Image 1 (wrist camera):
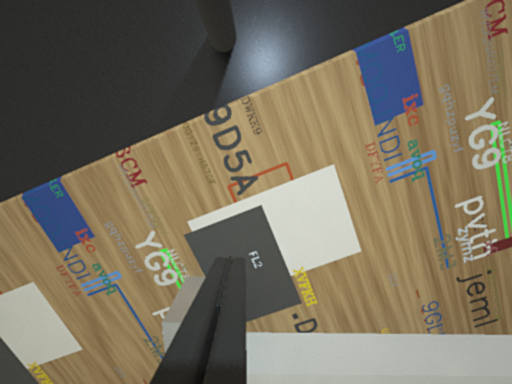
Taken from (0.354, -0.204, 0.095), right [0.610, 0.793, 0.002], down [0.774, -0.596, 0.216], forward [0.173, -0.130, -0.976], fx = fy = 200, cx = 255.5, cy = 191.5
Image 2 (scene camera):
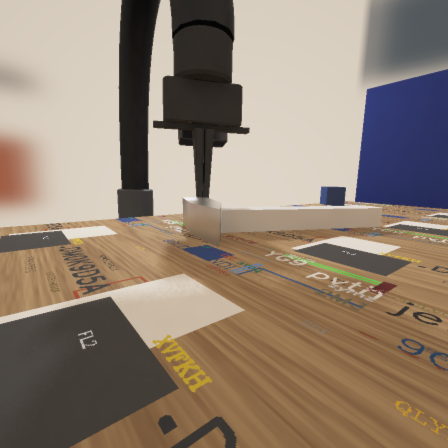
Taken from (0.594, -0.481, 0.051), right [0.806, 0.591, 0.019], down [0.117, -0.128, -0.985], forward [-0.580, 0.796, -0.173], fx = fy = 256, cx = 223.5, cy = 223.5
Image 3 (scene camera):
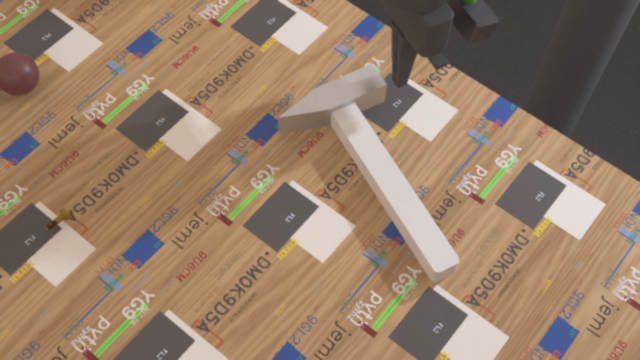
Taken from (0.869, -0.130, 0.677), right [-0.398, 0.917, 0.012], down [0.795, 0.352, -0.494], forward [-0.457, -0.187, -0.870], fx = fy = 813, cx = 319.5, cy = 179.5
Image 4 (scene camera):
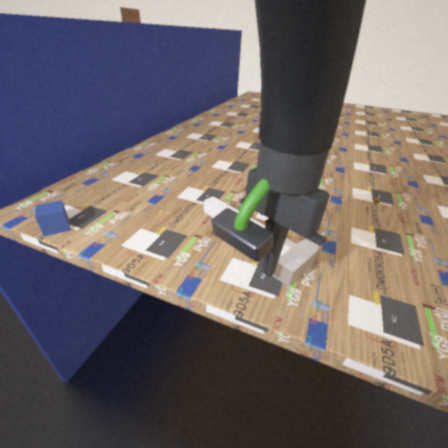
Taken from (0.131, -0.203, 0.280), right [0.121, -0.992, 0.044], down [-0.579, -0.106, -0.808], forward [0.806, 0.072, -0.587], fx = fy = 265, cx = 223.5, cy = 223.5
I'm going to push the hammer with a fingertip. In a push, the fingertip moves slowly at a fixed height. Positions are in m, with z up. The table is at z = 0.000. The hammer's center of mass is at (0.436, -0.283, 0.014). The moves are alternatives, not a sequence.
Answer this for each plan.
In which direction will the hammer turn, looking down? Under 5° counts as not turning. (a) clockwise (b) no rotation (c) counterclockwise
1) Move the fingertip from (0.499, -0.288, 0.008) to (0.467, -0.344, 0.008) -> a
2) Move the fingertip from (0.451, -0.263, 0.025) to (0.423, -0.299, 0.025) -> b
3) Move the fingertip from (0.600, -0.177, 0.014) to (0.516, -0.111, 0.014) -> c
